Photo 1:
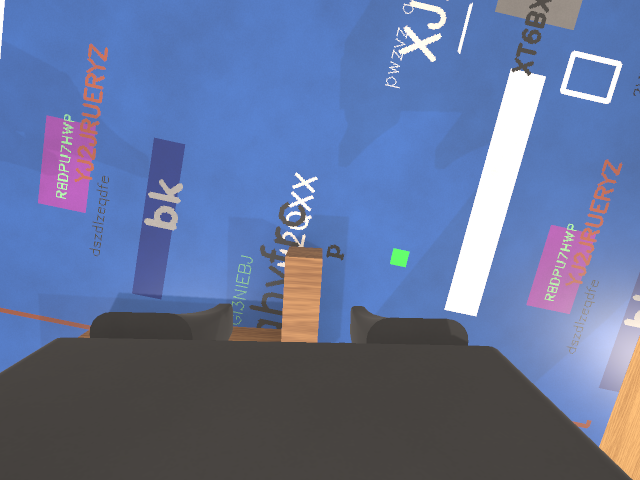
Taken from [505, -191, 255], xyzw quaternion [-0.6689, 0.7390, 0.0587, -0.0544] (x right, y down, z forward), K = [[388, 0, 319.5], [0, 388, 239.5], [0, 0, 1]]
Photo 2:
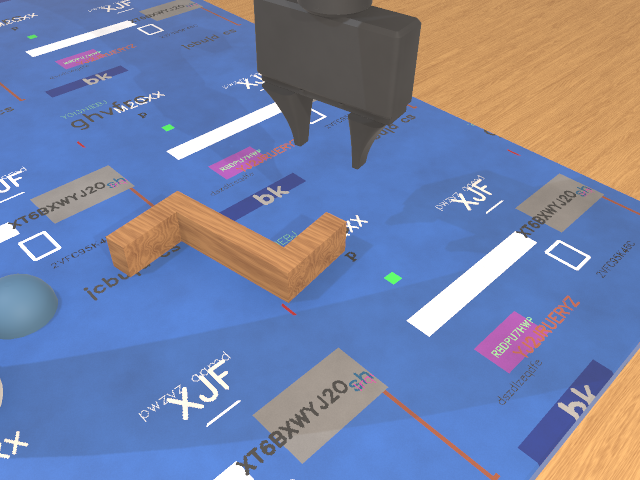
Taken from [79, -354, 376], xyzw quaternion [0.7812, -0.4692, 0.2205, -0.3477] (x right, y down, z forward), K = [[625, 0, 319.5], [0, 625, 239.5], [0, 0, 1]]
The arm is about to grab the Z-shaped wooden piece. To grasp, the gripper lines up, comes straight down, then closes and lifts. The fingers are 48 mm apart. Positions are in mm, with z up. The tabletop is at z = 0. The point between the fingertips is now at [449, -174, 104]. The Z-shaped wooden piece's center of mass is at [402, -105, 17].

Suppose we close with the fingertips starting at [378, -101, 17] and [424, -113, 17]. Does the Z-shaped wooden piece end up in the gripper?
Yes.
